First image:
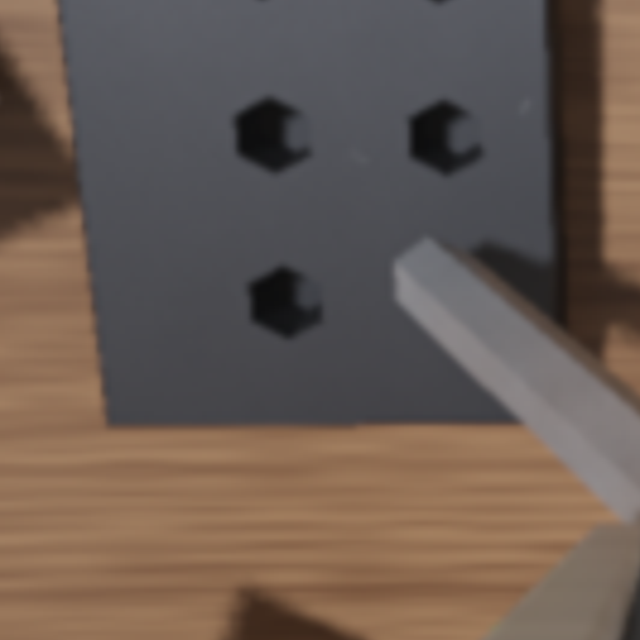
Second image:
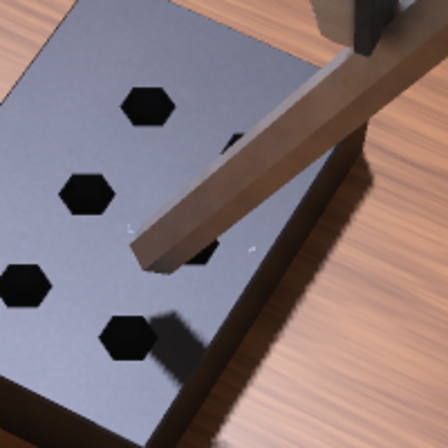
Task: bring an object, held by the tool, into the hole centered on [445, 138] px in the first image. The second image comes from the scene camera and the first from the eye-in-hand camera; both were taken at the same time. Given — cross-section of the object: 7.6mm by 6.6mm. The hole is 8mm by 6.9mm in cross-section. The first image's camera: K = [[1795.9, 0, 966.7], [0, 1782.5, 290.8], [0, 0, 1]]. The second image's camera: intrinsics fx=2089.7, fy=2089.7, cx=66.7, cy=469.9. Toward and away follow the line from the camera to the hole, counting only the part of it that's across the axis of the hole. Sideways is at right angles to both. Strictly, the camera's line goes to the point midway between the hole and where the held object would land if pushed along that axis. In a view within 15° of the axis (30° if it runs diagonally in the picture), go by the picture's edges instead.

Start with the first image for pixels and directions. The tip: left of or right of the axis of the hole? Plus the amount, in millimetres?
right, 4.5 mm
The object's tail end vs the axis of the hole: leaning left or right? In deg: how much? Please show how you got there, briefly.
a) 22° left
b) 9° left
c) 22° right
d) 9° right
Tip at [430, 274]
30 mm back along its center line: [544, 376]
If it were straight, that would be at [372, 397]
The difference has a component of 144.3 px right
At about 12.99 px/mm, that's 144.3 / 12.99 = 11.1 mm
Its tail end leans asin(11.1 / 30) = 22° that way, so its tip points left
Final answer: c
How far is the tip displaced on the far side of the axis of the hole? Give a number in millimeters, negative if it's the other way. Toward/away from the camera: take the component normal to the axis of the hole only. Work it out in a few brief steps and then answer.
The first image: tip at [430, 274], hole at [445, 138]
The second image: tip at [154, 250], hole at [190, 243]
Let g be the gap along the axis, d the offset away from the first image's camera, and s the offset to the right in the first image
s ≈ 4.5 mm
In the first image it looks 11.9 mm out along the axis: 0.29 g + 0.96 d - 0.04 s = 11.9
In the second image it looks -1.2 mm out along the axis: 0.56 g - 0.51 d - 0.65 s = -1.2
Solving: g = 11.4 mm, d = 9.1 mm
Final answer: 9.1
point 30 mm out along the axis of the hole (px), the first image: [393, 228]
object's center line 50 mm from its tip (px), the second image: [347, 91]
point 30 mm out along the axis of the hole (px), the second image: [202, 106]
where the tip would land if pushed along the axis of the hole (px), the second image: [152, 298]
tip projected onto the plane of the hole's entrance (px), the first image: [447, 237]
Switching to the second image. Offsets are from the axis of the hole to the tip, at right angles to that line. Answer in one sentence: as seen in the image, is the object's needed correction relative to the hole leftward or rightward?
Its needed correction is rightward.
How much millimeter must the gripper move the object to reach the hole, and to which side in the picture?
4.6 mm to the right
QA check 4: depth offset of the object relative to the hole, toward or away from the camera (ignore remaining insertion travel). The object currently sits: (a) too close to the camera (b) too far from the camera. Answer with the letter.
a
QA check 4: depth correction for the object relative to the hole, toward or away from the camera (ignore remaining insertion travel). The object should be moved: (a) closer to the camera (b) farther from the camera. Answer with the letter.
b
